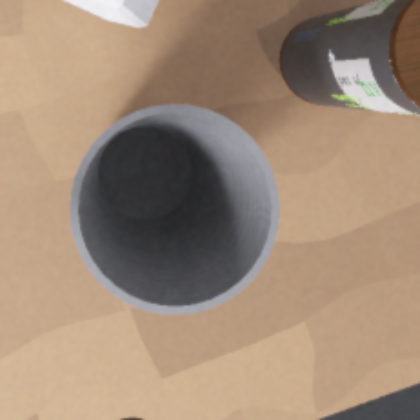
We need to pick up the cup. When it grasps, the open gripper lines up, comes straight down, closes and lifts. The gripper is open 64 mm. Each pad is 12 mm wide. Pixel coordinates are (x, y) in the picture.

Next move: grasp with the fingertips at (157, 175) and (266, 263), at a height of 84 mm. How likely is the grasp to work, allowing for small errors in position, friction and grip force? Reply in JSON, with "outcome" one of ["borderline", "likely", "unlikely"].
{"outcome": "likely"}
